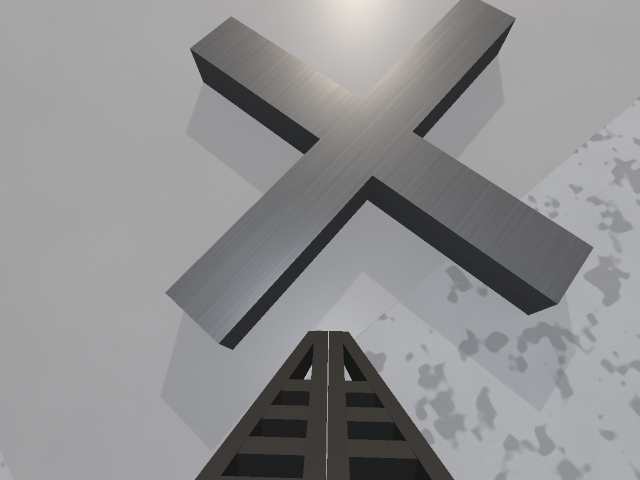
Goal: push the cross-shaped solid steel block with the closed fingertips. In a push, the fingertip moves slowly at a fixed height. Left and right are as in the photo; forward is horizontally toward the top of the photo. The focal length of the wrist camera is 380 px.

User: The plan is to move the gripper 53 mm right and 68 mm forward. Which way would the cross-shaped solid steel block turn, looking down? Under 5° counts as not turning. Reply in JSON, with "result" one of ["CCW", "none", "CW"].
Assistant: {"result": "CCW"}
